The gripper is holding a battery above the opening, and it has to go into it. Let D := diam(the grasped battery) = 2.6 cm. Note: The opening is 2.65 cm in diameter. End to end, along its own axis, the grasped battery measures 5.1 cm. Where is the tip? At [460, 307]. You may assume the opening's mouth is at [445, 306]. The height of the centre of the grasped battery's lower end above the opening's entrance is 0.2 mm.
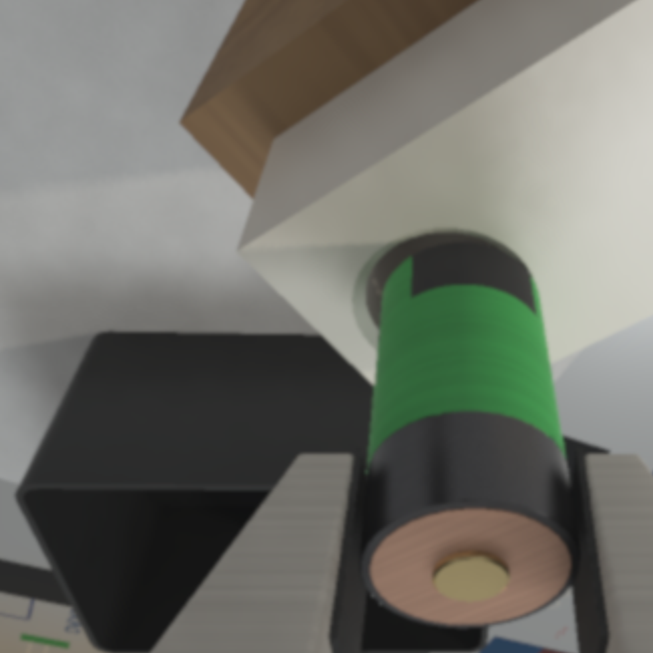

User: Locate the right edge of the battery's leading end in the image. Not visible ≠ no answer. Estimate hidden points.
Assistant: [539, 305]
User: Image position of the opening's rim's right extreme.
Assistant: [525, 305]
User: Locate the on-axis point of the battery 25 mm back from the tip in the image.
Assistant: [465, 417]
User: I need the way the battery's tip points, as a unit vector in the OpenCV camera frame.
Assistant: [-0.03, -0.66, 0.75]
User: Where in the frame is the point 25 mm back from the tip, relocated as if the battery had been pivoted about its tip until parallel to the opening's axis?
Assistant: [463, 418]
